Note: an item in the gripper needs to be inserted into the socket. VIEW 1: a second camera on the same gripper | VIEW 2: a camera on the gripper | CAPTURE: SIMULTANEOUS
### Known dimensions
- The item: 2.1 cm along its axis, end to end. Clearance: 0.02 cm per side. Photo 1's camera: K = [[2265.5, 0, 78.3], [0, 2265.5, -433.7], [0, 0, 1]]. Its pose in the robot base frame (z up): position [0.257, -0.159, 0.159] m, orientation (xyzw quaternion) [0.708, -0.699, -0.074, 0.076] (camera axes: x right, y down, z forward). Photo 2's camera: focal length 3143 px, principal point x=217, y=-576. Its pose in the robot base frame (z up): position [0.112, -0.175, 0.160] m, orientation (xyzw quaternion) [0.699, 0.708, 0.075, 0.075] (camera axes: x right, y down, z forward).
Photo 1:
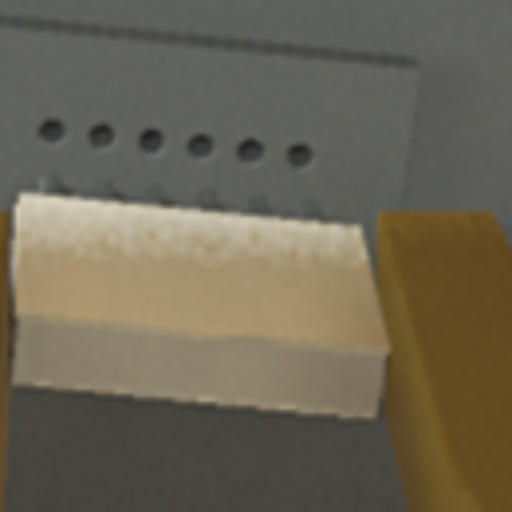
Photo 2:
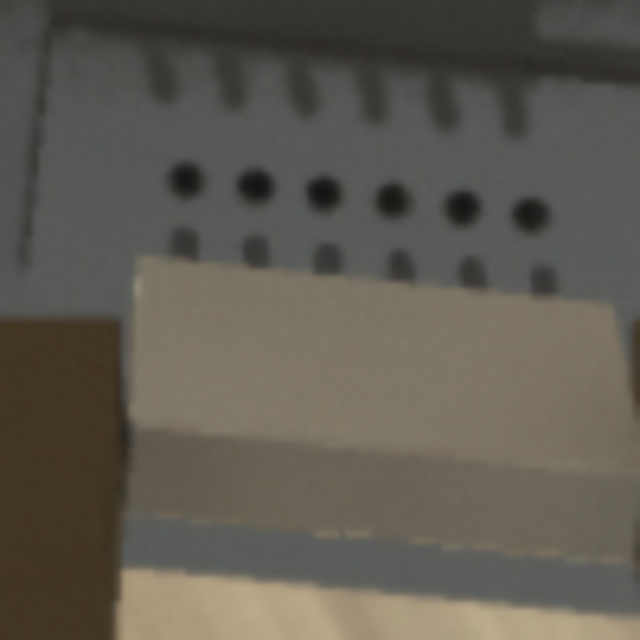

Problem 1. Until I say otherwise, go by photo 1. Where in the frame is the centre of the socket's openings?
x=176, y=145
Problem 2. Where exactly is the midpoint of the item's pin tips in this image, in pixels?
x=181, y=193
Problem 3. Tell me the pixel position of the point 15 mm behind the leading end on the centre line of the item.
x=193, y=313
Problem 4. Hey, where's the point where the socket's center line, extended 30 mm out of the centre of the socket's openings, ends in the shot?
x=199, y=387
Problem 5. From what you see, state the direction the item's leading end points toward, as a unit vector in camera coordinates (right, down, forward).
[0.00, -0.21, 0.98]
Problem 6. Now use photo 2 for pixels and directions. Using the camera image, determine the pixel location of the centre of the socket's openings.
x=358, y=198
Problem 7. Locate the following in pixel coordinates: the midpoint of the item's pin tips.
x=363, y=259
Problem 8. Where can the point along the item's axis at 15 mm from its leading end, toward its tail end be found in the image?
x=378, y=420
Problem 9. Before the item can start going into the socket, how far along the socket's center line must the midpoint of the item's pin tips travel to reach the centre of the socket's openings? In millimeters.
6.8 mm
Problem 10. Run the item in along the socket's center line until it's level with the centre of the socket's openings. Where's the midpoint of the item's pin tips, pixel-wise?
x=357, y=195
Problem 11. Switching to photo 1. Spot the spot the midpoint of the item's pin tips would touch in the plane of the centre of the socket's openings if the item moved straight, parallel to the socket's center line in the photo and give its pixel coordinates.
x=176, y=147
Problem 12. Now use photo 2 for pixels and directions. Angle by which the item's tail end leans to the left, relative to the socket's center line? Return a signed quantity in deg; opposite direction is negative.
+0.2
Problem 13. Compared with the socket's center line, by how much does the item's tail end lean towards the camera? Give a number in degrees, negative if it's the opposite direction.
+0.1
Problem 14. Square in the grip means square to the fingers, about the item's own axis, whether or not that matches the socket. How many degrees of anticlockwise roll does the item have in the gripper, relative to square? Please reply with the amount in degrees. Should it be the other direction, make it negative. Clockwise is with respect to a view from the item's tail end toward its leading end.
-6.3
